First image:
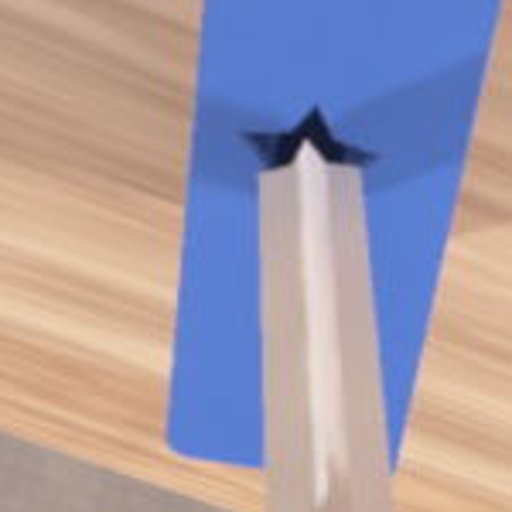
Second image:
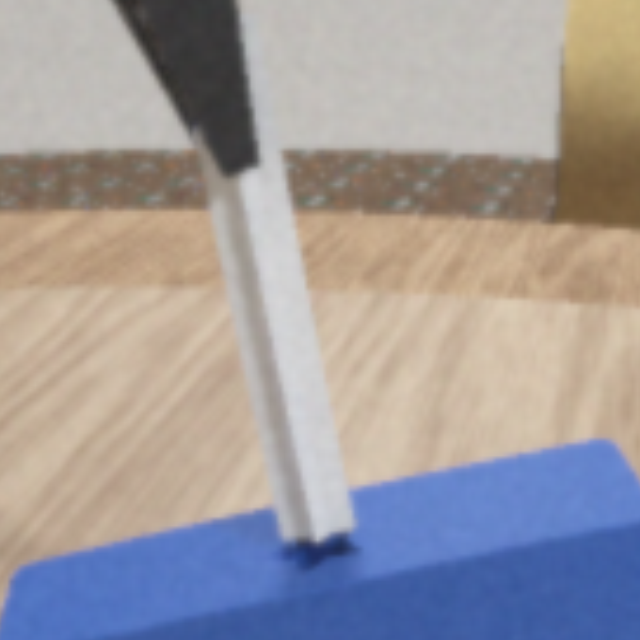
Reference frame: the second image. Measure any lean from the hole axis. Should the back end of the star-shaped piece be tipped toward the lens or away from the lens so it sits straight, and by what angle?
Toward the lens, 8°
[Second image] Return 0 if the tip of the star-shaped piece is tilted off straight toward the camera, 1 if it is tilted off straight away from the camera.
0
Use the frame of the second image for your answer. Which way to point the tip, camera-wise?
Away from the camera.
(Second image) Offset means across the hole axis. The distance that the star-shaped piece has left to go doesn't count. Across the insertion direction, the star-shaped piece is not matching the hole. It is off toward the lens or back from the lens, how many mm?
Back from the lens, 0.7 mm.
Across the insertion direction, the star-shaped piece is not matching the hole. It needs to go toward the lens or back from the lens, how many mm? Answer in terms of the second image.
Toward the lens, 0.7 mm.
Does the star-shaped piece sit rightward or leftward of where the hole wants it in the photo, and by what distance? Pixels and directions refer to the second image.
Rightward, 1.2 mm
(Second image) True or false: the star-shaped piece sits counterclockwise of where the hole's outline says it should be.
True.
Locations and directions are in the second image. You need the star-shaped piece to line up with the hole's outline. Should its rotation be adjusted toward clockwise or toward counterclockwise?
It should be adjusted toward clockwise.
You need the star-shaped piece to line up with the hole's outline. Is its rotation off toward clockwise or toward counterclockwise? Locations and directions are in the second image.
It's off toward counterclockwise.
